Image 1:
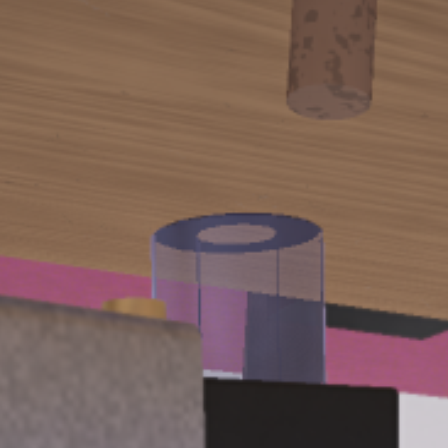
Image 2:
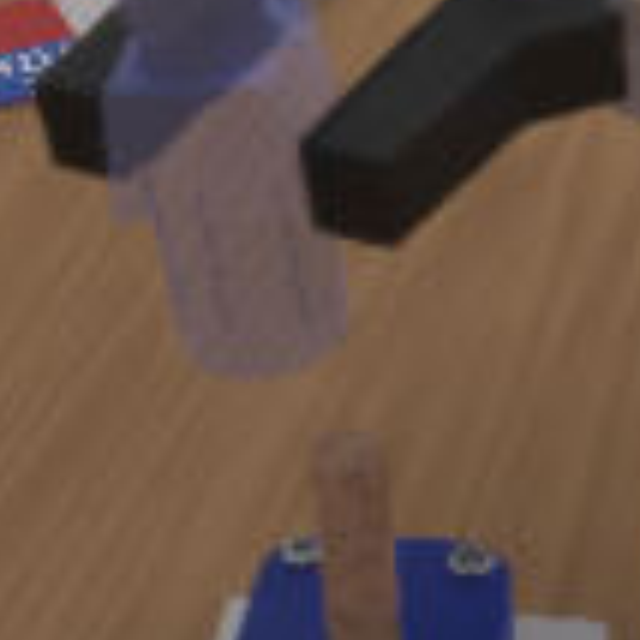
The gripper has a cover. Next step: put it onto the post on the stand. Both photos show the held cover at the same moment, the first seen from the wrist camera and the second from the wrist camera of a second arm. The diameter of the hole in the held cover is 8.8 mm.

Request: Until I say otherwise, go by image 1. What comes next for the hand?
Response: Swing the cover's rear end 4.8 degrees to the left and 4.1 degrees nearer to the camera, pivoting on its leading end. Move the cover 8.8 mm to the right and 7.6 mm nearer to the camera. Then guide it straight on.
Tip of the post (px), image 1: (328, 102)
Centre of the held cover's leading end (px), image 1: (236, 234)
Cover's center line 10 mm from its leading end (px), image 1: (239, 327)
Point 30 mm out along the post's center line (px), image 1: (310, 397)
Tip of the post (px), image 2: (347, 451)
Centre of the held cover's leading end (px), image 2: (267, 327)
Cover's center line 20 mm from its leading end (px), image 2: (235, 176)
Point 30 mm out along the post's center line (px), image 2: (326, 214)
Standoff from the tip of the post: 11.5 mm
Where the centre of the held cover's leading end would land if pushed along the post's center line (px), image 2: (277, 411)
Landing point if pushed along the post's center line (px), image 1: (243, 129)
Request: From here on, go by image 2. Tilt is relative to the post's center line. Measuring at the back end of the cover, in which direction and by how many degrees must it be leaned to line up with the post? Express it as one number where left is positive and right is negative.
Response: -4.2°
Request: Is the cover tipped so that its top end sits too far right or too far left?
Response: left
